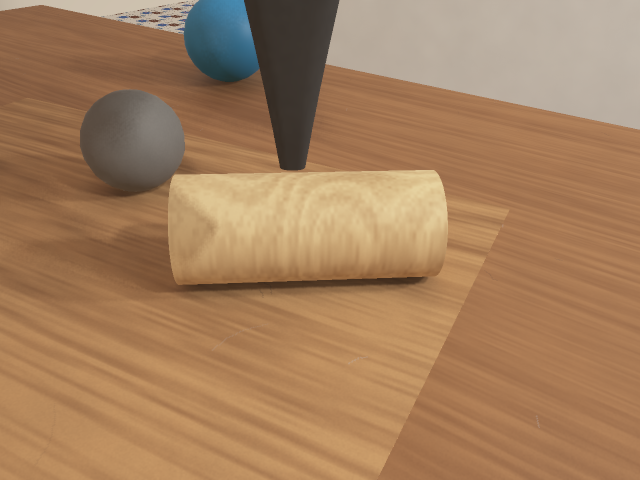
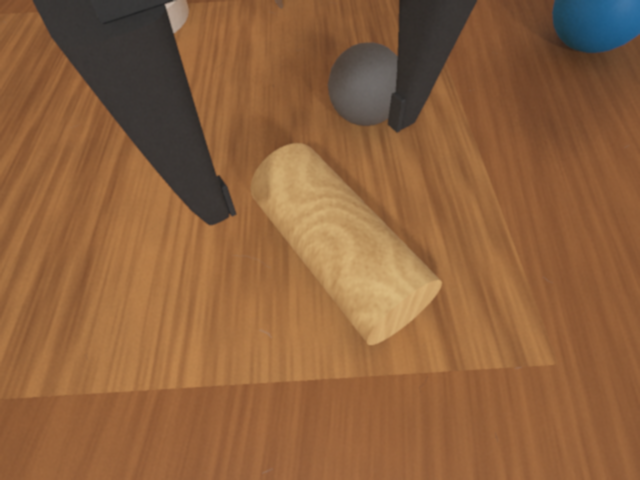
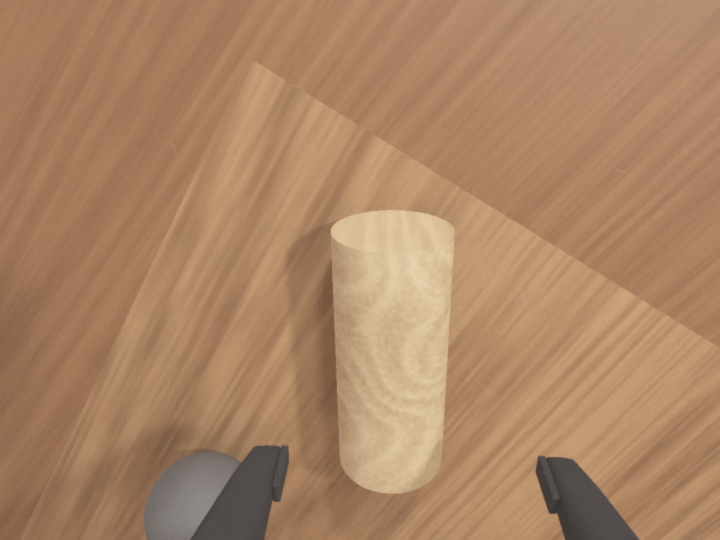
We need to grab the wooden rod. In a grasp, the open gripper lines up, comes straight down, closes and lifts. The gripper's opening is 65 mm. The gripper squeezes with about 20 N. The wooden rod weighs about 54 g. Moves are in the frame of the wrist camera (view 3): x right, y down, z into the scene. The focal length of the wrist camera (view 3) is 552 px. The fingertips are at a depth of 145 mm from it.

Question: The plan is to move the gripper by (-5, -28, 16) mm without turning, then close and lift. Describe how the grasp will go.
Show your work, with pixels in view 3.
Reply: Open fingertips: (278, 338) and (500, 345)
Their height above the table: 34 mm
Way in: clear.
The fingers overlap it by 3 mm from their tips.
They meet a corner or a slope.
That's too steep for friction to hold.
Answer: It slips out of the fingers as they lift.

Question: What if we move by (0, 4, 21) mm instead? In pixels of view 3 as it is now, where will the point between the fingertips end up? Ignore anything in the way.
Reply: (405, 447)

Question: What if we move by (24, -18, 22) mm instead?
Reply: (484, 372)

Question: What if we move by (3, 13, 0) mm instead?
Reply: (423, 507)

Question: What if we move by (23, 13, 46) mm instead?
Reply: (465, 449)

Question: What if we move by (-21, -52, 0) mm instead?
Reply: (330, 258)

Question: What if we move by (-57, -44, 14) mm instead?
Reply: (210, 289)
